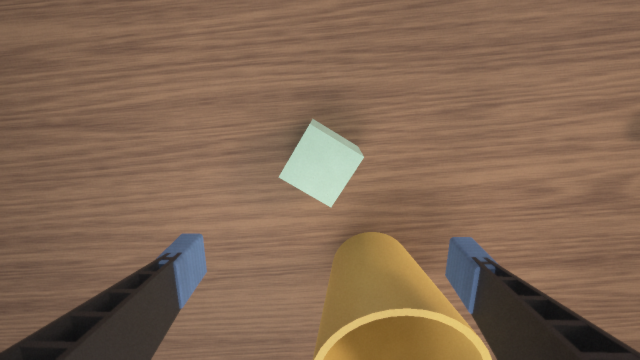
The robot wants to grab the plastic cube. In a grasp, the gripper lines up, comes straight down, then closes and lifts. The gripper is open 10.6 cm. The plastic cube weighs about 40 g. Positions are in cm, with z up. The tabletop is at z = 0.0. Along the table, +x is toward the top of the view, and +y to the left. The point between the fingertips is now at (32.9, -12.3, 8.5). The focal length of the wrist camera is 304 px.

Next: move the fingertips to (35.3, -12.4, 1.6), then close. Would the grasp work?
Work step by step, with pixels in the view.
Open fingertips: (245, 165) and (412, 167)
Their height above the table: 1.6 cm
Way in: clear.
The fingers overlap it by 1.9 cm from their tips.
Width at the pads: 4.6 cm
Once gripped, the pads press on it about 10° from head-on.
Weight: about 40 g
Center of mass: (321, 160), 0.5 cm horizontally from the middle of where it's gripped
The pads can hold that.
Answer: Yes.

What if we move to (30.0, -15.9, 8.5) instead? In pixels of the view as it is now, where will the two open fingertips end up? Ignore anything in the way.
(288, 311) and (519, 315)

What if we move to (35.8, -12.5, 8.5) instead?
(204, 192) and (460, 195)
